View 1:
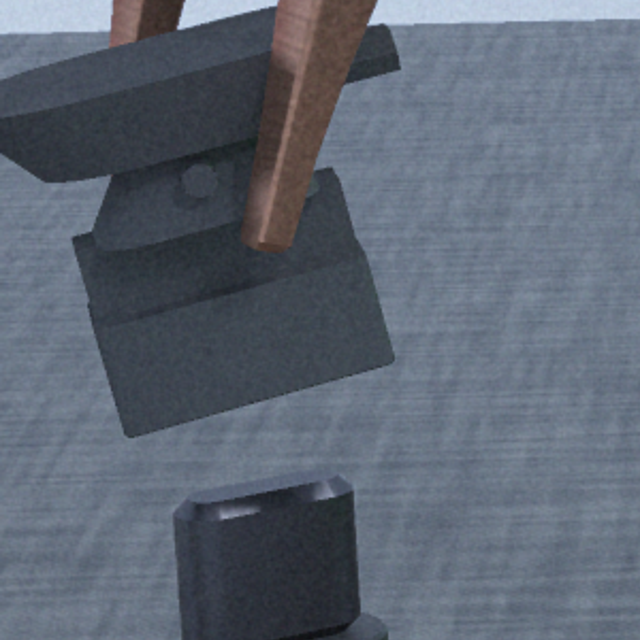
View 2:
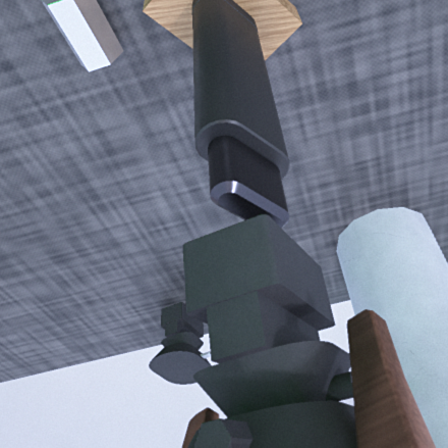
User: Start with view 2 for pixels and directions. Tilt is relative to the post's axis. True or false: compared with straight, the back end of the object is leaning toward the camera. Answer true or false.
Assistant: false
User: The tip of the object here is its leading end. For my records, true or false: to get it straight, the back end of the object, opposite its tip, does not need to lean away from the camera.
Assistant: True
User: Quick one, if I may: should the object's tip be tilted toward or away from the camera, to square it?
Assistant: Away
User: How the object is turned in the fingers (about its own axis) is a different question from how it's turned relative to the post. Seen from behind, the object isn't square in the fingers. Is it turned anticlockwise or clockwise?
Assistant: clockwise
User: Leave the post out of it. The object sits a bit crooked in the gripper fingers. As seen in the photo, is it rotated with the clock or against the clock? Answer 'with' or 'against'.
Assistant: with
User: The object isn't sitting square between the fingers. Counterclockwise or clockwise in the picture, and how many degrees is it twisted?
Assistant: Clockwise, 18.4°
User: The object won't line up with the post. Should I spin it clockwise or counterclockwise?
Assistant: Spin it 19.2° counterclockwise.
